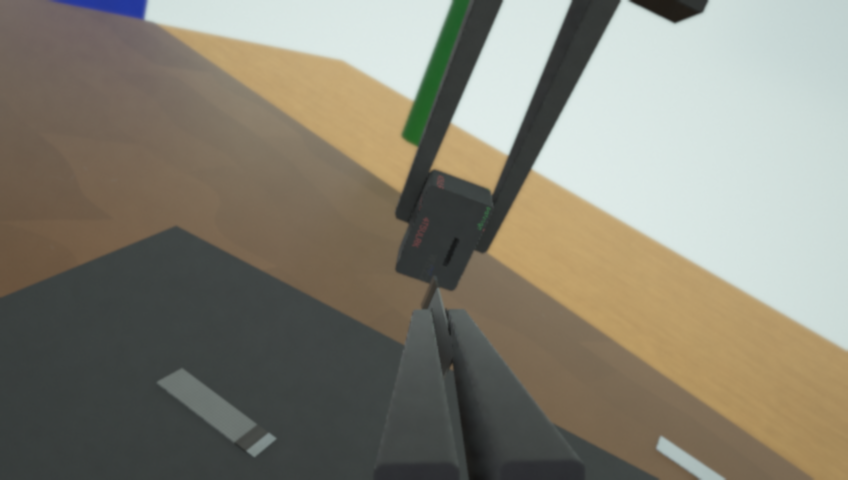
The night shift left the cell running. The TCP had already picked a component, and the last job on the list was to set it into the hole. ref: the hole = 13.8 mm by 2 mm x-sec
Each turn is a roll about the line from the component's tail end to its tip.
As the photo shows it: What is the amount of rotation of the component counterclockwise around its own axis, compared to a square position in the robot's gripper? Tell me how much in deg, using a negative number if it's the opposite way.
-22
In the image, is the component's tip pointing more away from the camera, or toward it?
Away
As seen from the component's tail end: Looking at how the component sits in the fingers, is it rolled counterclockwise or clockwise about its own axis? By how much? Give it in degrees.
22° clockwise
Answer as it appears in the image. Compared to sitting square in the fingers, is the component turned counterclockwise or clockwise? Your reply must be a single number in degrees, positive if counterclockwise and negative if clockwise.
-22
